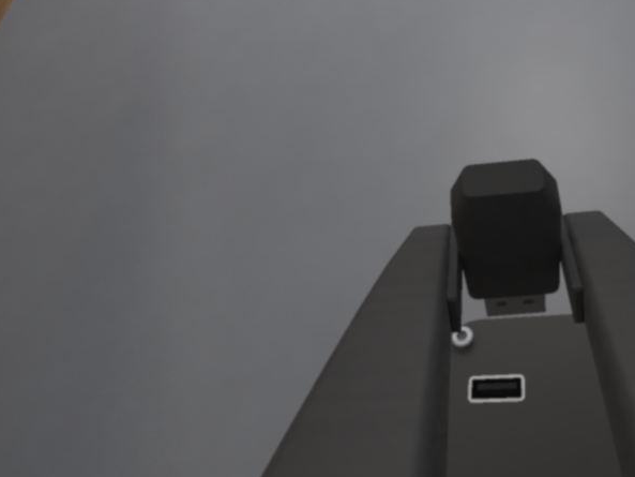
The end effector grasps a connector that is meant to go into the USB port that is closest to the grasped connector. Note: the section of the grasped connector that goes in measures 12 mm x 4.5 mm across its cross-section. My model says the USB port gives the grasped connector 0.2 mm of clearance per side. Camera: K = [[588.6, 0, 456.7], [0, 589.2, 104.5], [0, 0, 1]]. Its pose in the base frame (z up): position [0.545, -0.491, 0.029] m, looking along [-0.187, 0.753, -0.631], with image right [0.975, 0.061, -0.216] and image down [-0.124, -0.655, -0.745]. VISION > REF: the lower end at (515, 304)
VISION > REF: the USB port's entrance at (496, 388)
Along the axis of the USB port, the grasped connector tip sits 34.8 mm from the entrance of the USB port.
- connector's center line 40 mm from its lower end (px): (503, 192)
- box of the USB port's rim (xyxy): [470, 377, 522, 399]
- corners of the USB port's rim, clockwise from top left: (471, 379), (521, 377), (522, 398), (470, 399)
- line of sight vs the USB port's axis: 25.5°
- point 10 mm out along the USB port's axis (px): (488, 369)
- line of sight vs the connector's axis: 24.2°
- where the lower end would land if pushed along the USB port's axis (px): (537, 381)
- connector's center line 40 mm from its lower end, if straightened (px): (477, 172)
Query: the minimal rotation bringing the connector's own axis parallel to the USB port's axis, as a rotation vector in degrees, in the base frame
[-6, -6, 0]
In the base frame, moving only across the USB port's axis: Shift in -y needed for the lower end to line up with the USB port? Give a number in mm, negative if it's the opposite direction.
+1.4
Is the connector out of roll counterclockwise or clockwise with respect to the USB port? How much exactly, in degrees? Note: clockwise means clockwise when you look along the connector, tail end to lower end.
counterclockwise, 4.2°
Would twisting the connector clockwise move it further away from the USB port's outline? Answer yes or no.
No
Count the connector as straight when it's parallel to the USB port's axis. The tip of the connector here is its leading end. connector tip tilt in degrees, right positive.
-3.8
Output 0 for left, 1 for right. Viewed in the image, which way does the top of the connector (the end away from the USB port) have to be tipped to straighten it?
0
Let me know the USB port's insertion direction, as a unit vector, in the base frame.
[0.00, 0.00, -1.00]
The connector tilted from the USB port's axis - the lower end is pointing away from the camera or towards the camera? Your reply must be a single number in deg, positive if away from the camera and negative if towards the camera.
+8.0
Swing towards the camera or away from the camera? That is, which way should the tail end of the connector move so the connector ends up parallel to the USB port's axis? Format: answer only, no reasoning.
away
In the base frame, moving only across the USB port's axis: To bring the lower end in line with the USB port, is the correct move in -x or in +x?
-x
